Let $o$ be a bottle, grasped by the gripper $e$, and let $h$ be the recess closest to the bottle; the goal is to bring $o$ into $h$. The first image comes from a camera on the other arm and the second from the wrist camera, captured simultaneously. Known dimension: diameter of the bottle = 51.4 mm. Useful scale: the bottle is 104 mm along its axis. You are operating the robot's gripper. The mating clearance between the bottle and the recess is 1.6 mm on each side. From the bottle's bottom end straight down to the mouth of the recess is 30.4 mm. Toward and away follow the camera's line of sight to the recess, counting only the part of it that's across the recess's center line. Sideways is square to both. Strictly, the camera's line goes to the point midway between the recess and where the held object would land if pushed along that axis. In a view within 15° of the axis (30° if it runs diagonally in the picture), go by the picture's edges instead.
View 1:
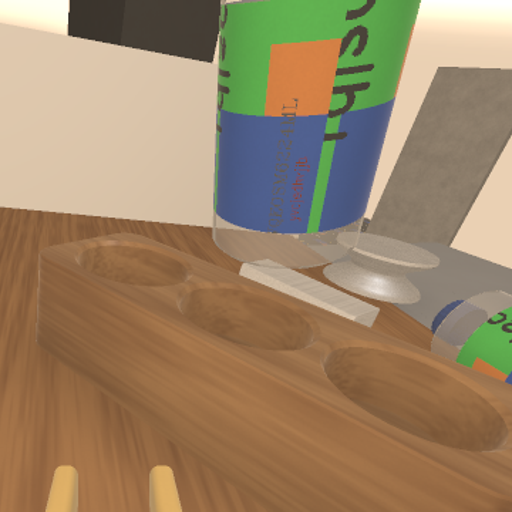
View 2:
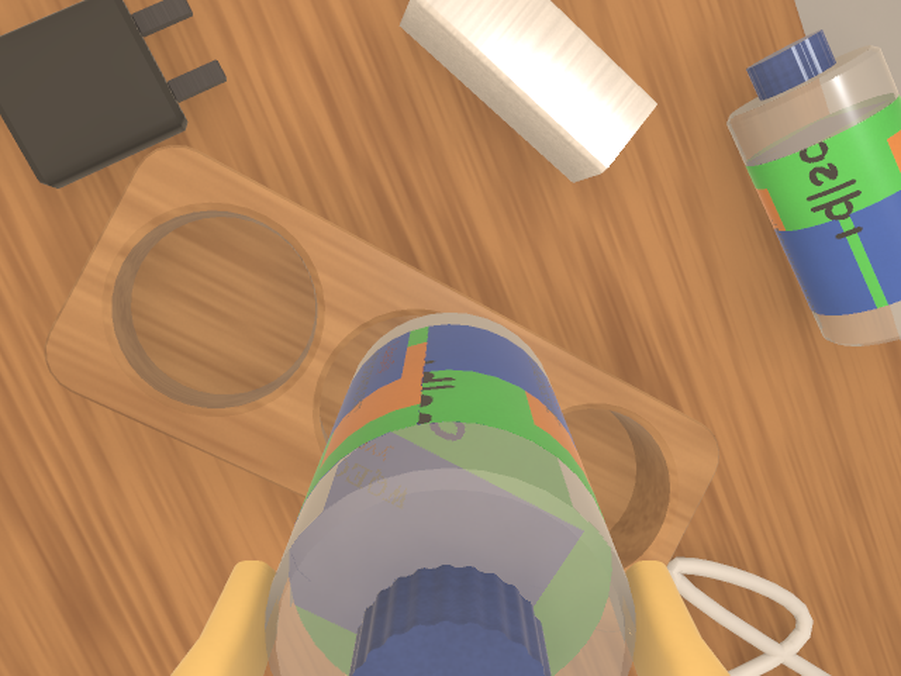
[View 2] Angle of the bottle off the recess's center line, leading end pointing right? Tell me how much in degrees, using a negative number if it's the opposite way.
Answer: 11
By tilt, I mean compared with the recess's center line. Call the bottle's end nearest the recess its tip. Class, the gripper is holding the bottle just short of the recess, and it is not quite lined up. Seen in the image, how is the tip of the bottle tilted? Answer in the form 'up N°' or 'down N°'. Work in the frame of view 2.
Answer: up 10°
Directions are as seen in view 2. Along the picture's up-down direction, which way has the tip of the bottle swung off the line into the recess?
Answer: Upward
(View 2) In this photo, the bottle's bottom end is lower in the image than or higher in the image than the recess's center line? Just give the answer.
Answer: Higher
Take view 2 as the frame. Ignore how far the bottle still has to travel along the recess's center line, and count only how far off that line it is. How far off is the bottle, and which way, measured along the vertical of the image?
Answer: 5.2 mm toward the top
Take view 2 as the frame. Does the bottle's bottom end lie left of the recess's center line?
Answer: No
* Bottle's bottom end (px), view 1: x=281, y=238
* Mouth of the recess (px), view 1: x=246, y=311
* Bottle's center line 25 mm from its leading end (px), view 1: x=290, y=171
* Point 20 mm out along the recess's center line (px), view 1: x=261, y=265
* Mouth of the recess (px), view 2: x=415, y=409
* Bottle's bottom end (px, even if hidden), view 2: x=450, y=410
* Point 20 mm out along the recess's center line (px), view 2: x=426, y=423
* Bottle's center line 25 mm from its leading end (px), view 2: x=450, y=450
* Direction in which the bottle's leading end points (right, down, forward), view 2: [0.00, -0.26, 0.96]
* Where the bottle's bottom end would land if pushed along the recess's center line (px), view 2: x=429, y=391
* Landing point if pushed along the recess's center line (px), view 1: x=257, y=309
